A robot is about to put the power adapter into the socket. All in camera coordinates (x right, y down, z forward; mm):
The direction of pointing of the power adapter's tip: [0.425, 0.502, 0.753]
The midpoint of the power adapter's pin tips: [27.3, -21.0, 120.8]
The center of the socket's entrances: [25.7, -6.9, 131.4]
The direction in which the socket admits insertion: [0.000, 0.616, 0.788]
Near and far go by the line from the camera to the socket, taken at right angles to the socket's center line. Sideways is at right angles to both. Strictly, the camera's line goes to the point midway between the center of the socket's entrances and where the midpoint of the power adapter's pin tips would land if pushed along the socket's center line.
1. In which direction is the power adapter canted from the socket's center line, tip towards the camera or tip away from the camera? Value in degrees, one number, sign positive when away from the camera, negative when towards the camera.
12
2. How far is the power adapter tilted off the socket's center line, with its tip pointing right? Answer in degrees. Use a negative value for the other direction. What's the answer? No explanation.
23
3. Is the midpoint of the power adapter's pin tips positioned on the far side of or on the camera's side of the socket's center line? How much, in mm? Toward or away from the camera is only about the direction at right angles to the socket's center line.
5 mm to the far side
